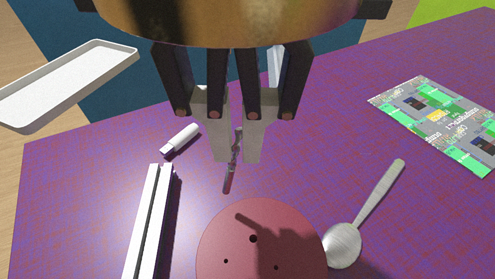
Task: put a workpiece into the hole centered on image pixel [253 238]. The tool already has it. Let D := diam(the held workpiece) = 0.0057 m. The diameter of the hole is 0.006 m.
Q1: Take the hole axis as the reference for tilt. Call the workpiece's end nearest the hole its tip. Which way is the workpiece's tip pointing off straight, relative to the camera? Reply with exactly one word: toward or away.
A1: toward
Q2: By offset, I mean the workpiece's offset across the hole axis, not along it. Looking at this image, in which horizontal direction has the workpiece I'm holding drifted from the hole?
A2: To the left.
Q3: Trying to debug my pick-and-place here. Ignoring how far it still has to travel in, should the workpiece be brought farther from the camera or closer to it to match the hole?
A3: Closer
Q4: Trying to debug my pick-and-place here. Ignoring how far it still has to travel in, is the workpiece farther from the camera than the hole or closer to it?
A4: Farther
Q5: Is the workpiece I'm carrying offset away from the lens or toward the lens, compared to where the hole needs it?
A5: It's offset away from the lens.
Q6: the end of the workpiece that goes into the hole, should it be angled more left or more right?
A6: right
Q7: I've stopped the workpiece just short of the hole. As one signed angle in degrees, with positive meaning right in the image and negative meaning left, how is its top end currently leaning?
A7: 11°
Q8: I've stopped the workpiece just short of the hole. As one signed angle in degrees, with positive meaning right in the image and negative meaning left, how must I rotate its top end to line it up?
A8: -11°
